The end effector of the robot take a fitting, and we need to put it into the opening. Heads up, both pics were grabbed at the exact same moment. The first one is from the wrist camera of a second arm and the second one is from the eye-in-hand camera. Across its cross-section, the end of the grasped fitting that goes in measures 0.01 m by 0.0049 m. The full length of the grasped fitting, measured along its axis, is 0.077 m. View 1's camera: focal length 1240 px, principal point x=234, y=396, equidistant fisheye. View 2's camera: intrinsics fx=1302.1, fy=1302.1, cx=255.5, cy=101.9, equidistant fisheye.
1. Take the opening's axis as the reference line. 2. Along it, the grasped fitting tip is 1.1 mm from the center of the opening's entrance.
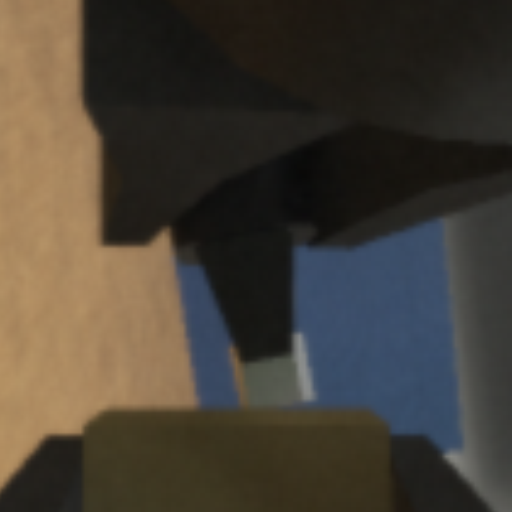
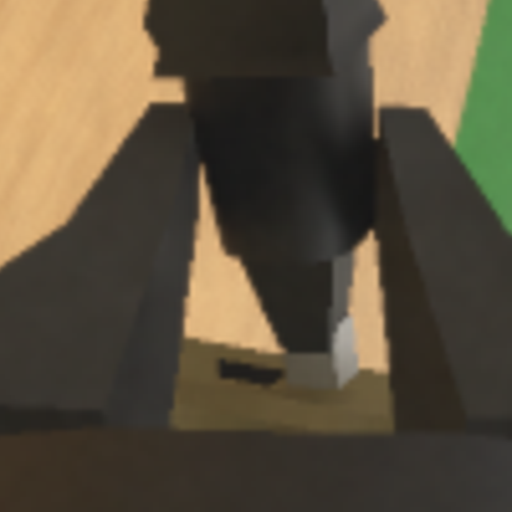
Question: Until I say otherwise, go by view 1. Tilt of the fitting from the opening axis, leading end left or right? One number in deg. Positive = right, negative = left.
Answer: 11

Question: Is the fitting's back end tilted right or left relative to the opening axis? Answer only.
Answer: left

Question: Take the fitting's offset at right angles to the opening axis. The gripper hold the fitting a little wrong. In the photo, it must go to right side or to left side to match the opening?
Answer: Left side

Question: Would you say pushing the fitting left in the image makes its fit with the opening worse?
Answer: No

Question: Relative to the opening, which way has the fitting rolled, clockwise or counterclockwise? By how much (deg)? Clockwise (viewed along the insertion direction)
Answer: Hard to tell from this view: somewhere between 19° clockwise and 12° counterclockwise. A closer look or another angle would help.

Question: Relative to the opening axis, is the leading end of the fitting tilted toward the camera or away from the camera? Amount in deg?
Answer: away, 4°

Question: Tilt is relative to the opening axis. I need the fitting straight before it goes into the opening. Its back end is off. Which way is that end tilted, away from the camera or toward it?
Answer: Toward the camera.
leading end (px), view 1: x=277, y=406
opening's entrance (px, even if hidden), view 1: x=202, y=414
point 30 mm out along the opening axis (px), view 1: x=203, y=200
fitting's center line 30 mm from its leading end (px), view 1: x=235, y=192
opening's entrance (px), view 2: x=248, y=373
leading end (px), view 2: x=319, y=379
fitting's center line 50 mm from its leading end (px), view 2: x=271, y=25
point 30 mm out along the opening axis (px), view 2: x=262, y=170
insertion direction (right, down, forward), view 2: [-0.06, 0.95, 0.29]
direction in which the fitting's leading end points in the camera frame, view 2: [0.13, 0.94, 0.31]
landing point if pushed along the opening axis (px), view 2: x=318, y=386
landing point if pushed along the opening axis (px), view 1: x=277, y=413
